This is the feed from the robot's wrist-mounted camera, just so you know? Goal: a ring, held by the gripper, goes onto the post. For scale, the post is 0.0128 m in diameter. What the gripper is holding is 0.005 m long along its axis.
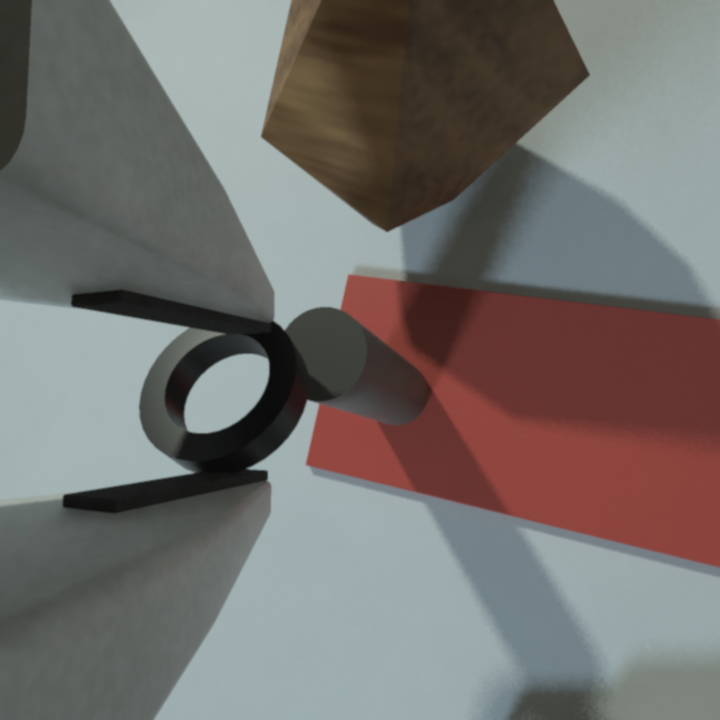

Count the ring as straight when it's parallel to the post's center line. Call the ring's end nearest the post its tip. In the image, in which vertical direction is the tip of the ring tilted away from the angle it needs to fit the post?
Down

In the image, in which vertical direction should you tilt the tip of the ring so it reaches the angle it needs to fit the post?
Up

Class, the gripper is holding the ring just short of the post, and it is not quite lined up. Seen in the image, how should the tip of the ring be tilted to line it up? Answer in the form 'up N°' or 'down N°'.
up 20°

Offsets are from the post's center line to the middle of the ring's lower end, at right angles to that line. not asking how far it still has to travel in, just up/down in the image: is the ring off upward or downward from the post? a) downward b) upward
a

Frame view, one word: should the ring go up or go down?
up

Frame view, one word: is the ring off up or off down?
down

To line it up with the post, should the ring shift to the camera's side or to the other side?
the camera's side

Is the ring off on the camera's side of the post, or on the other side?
the other side
